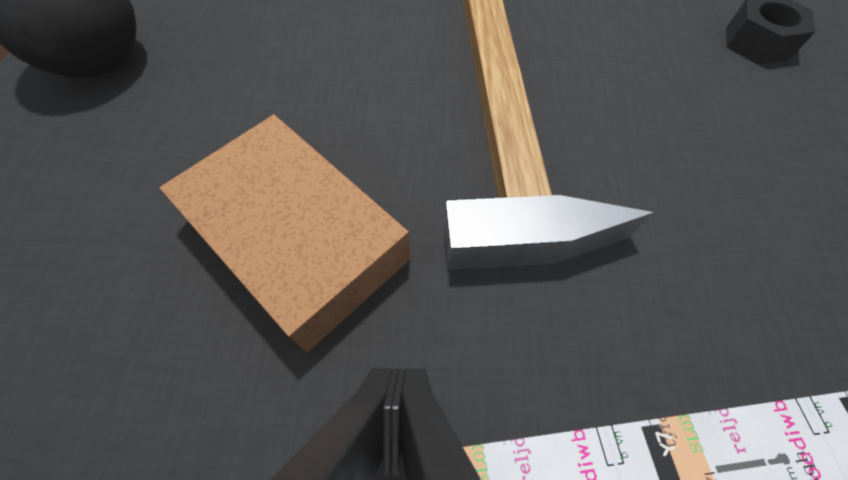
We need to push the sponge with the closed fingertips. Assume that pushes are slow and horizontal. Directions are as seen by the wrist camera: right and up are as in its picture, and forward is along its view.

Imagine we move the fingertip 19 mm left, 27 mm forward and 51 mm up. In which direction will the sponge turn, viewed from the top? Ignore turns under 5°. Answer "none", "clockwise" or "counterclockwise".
counterclockwise

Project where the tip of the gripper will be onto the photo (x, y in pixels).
[358, 257]

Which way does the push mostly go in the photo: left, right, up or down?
up

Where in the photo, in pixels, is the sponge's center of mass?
[289, 224]
